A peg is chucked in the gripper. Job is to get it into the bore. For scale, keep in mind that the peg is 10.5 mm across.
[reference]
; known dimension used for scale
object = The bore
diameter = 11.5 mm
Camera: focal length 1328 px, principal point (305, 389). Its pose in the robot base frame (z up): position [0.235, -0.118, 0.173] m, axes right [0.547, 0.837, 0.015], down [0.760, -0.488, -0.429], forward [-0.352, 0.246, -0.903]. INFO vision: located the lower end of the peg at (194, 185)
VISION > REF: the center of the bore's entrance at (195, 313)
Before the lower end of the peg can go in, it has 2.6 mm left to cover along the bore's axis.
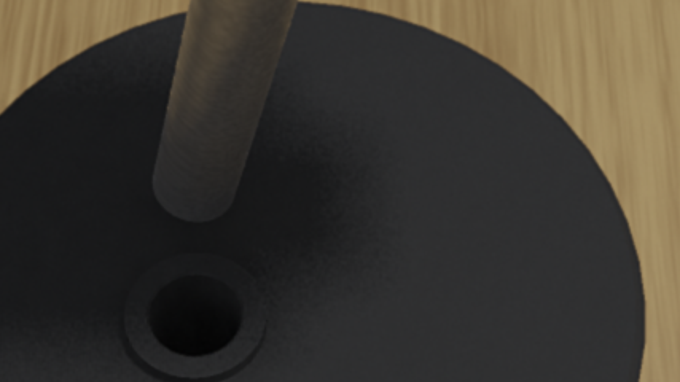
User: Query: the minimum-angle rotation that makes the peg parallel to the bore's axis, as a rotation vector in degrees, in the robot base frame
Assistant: [8, -8, 0]
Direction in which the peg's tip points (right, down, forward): [-0.21, 0.38, 0.90]
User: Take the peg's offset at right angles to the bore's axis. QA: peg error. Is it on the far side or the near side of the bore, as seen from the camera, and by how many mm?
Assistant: Far side, 17.0 mm
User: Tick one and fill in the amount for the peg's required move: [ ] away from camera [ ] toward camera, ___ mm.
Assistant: Toward camera, 17.0 mm
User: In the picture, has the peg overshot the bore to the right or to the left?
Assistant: It has overshot to the right.
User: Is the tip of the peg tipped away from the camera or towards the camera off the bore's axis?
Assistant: Away
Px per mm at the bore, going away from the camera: 7.1
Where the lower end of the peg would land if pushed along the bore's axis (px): (195, 197)
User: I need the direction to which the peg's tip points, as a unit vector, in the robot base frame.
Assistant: [-0.15, -0.14, -0.98]
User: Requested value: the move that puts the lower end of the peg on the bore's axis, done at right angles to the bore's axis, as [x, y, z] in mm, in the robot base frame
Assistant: [14.6, -8.8, 0.0]
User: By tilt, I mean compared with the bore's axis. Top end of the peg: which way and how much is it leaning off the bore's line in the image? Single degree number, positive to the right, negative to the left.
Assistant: 11°
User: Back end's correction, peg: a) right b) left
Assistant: b
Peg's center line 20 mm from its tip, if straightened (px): (183, 84)
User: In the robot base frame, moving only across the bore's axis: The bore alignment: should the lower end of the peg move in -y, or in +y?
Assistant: -y
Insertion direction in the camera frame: [-0.01, 0.43, 0.90]
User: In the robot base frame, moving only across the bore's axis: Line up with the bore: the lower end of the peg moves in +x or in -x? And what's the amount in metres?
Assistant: 0.0146 m +x
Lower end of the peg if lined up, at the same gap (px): (194, 303)
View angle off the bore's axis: 29 deg
